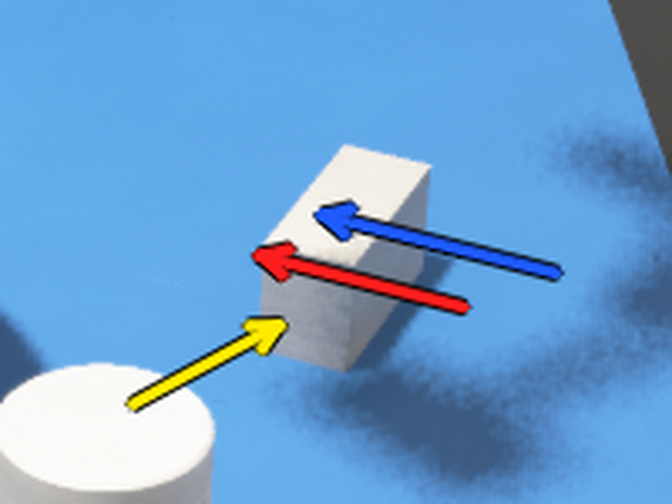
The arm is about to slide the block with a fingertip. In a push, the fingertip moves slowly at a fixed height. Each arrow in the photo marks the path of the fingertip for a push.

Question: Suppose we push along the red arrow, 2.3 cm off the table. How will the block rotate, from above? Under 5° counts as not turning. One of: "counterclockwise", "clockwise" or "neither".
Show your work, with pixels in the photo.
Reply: The push goes from (463, 307) to (260, 255).
In the photo, it goes mostly left.
The center of mass is at (345, 256). Projected to the push's height, it's at (347, 234).
The push's line passes below the center of mass.
Pushing left, below the center of mass, turns it clockwise.
Answer: clockwise
